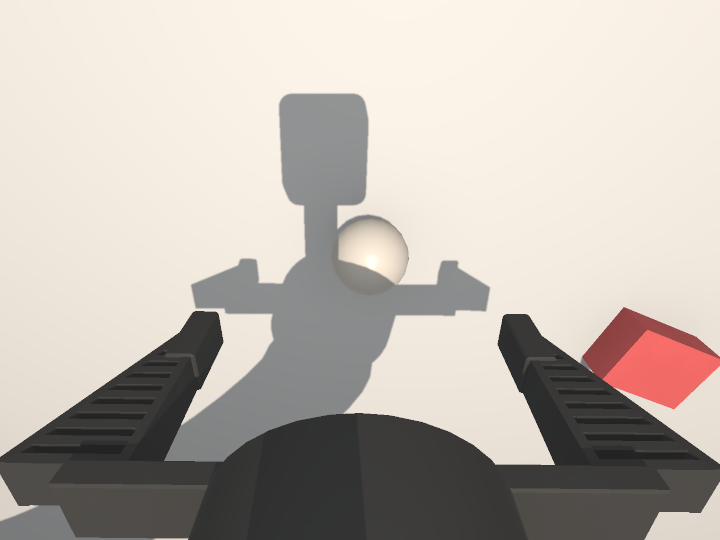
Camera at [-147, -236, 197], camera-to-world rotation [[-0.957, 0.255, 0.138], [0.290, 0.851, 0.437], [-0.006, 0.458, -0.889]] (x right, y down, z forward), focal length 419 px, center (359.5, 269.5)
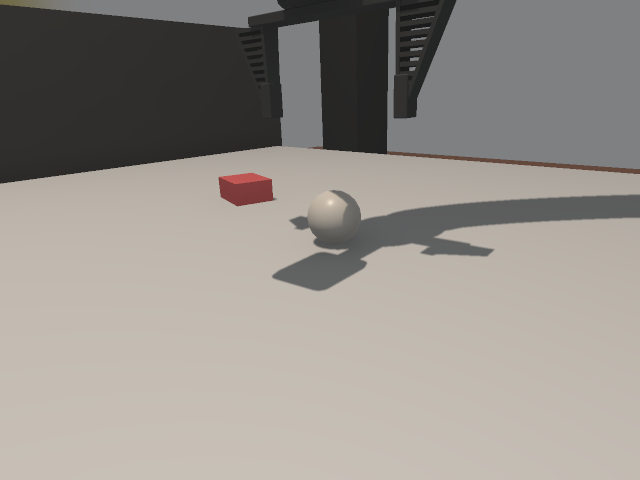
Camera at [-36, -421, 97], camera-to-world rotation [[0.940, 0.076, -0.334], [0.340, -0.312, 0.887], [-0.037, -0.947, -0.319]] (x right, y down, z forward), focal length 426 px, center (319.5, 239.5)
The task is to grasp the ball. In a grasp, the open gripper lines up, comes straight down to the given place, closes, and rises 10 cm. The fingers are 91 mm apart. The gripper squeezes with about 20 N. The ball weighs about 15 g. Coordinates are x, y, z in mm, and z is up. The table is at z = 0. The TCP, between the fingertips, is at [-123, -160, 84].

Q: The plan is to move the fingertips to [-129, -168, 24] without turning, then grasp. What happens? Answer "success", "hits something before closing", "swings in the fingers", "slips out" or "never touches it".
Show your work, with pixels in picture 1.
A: Open fingertips: [265, 231] and [470, 233]
Their height above the table: 24 mm
Way in: clear.
The fingers overlap it by 9 mm from their tips.
They meet a corner or a slope.
That's too steep for friction to hold.
Answer: slips out

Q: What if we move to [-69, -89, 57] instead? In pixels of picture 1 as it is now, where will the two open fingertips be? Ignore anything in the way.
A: [200, 438] and [391, 440]

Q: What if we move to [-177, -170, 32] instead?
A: [369, 202] and [592, 204]
